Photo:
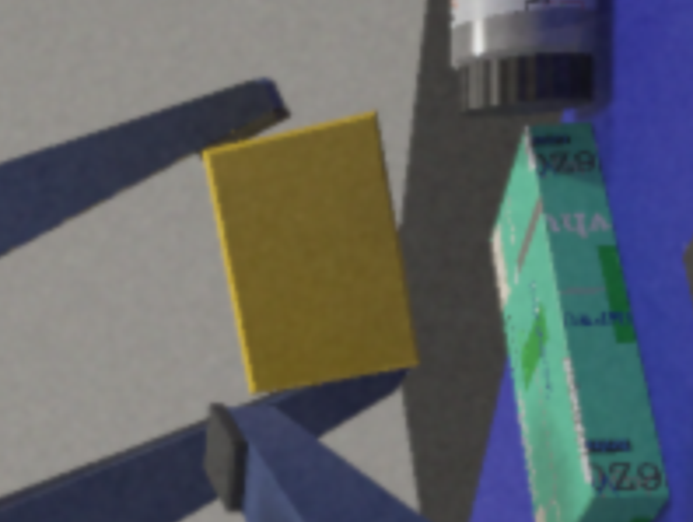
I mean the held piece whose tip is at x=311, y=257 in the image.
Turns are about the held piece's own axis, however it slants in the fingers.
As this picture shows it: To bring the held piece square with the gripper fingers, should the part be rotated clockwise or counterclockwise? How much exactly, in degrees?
counterclockwise, 14 deg
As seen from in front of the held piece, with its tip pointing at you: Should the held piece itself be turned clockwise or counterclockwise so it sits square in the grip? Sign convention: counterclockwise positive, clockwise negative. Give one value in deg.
14
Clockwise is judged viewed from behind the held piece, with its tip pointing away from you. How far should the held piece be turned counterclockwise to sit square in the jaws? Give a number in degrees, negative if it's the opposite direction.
-14
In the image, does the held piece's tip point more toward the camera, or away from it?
toward
